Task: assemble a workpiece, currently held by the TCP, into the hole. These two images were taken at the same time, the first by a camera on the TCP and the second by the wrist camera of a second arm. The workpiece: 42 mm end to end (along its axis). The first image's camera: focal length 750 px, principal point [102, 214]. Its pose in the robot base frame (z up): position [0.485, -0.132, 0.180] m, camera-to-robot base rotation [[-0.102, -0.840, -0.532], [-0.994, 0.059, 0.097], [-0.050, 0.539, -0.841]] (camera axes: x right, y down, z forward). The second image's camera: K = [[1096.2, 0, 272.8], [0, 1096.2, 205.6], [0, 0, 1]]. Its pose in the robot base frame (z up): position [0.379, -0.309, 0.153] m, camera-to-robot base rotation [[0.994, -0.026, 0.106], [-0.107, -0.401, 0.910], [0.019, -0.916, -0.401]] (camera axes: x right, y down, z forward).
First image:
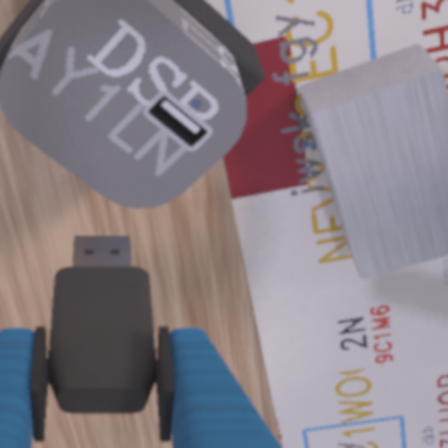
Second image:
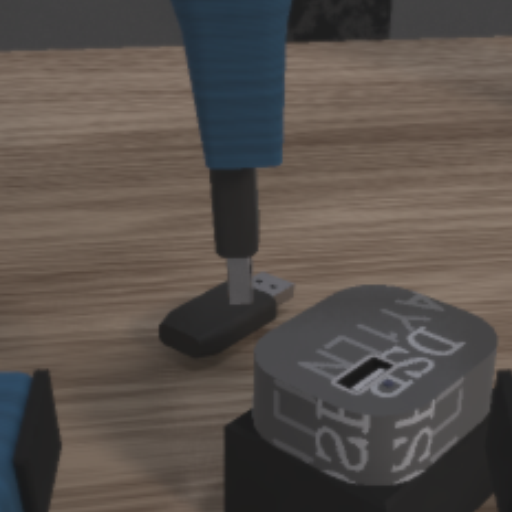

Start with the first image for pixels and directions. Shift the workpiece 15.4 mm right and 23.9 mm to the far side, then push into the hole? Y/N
No. That move goes the wrong way. Swing the workpiece's tail end 3 degrees left and 4 degrees to the near side, pivoting on its leading end. Roll it 40 degrees clockwise, as seen from its tail end. Move the workpiece 15.4 mm right and 23.9 mm to the near side. Then push it straight in.

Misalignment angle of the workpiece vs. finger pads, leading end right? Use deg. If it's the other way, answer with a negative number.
0
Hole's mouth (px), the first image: [178, 121]
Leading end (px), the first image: [102, 243]
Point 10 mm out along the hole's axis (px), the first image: [179, 144]
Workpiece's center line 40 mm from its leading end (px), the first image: [102, 390]
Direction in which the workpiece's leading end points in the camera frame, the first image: [0.00, -0.59, 0.81]
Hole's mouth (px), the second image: [365, 374]
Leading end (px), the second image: [241, 289]
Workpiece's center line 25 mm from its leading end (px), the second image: [234, 175]
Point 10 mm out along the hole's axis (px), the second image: [367, 328]
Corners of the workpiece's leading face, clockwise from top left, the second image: [231, 274], [253, 273], [252, 304], [229, 305]
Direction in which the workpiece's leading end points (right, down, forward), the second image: [0.04, 0.89, 0.45]
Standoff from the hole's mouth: 9.9 mm
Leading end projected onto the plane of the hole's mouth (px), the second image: [241, 332]
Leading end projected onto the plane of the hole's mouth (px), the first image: [104, 218]
